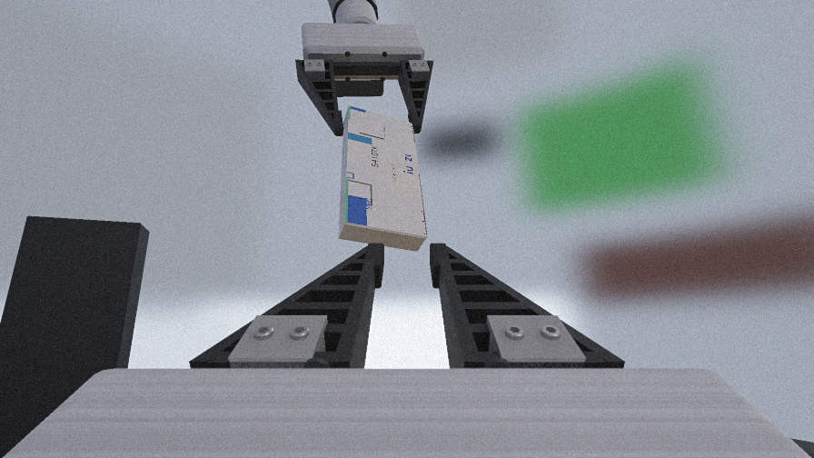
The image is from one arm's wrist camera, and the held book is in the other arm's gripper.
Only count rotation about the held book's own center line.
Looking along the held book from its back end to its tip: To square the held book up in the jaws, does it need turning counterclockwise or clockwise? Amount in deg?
15° clockwise

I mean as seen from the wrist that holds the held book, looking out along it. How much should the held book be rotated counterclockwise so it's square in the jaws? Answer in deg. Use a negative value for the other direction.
-15

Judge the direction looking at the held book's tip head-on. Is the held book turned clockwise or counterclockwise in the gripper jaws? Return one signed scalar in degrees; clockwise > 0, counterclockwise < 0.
15

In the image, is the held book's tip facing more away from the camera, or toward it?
toward

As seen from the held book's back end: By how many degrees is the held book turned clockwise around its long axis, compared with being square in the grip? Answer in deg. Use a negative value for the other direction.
-15
